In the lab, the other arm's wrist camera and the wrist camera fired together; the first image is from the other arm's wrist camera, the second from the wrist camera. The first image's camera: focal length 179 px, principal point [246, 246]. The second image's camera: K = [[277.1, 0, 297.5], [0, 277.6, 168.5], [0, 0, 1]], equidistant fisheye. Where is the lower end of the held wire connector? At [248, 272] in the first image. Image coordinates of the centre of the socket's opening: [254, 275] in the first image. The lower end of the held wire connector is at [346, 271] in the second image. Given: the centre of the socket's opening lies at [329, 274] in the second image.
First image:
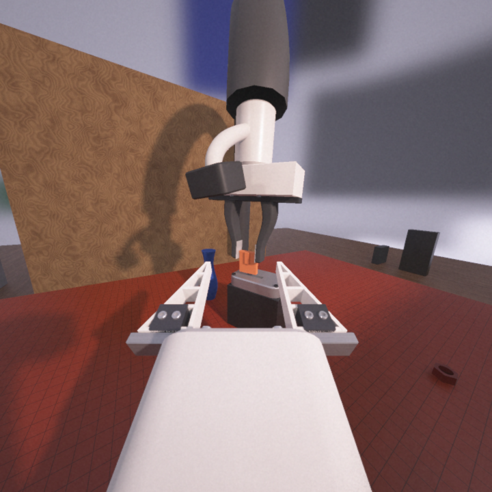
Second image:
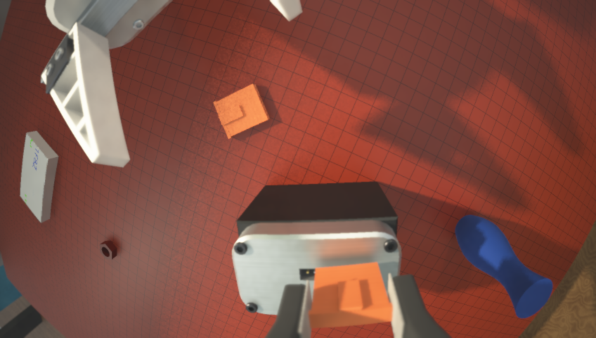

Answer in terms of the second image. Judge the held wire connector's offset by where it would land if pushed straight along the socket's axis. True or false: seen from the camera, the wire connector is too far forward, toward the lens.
True
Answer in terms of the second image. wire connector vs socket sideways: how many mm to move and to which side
7.2 mm, left
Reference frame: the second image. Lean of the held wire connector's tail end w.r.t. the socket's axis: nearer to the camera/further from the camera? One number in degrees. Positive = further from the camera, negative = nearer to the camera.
-2
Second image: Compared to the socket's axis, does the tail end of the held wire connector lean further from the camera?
No
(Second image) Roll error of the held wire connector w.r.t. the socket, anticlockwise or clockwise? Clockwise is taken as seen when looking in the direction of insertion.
Anticlockwise
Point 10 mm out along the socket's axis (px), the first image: [254, 268]
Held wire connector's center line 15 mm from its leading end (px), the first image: [248, 261]
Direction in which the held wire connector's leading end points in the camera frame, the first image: [0.00, 0.97, 0.26]
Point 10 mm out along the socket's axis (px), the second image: [328, 288]
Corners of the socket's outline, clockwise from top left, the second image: [299, 268], [359, 267], [358, 279], [300, 280]
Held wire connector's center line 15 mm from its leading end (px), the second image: [348, 293]
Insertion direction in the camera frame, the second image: [0.11, -0.22, 0.97]
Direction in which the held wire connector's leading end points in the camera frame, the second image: [0.11, -0.19, 0.98]
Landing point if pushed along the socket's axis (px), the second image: [346, 265]
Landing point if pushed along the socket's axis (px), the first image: [248, 275]
